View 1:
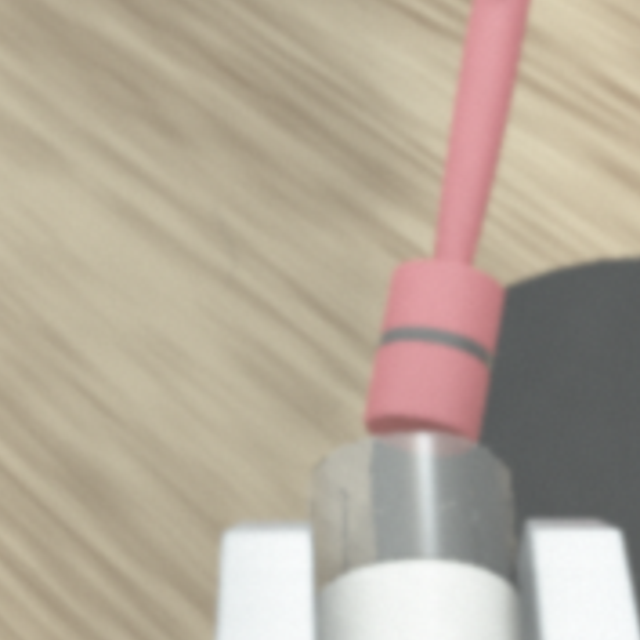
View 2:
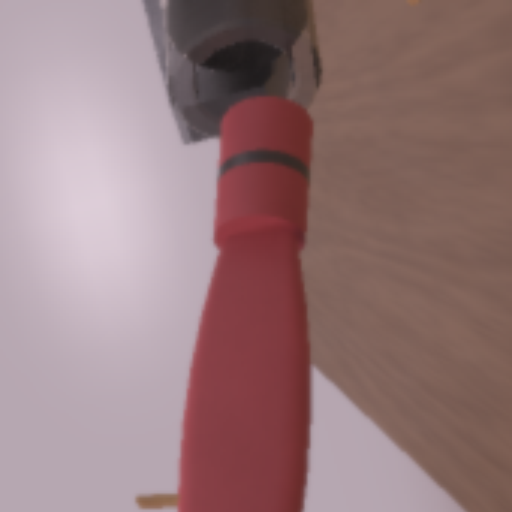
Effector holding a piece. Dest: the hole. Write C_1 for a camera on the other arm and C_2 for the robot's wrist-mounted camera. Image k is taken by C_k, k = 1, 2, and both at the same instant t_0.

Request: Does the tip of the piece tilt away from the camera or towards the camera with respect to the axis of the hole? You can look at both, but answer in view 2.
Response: Towards
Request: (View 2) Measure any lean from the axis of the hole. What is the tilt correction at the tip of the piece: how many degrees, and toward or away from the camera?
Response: 14° away from the camera
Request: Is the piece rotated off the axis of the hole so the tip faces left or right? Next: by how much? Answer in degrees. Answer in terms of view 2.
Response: Right, 9°
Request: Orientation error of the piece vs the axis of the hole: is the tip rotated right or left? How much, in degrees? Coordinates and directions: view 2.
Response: Right, 9°
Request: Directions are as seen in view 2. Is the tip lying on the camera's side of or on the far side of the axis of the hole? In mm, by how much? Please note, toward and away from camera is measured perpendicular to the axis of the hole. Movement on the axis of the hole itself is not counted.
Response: Far side, 1 mm
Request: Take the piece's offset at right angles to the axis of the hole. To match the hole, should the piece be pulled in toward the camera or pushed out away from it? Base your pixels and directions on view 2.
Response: Pulled in
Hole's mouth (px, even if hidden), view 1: [408, 478]
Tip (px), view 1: [418, 435]
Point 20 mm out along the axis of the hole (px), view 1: [394, 205]
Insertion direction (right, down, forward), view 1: [-0.01, 0.85, -0.53]
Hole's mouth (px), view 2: [245, 84]
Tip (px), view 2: [267, 121]
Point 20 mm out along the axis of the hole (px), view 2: [265, 273]
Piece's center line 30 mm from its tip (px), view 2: [242, 478]
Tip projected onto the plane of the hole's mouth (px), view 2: [263, 88]
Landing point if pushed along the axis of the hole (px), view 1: [421, 488]
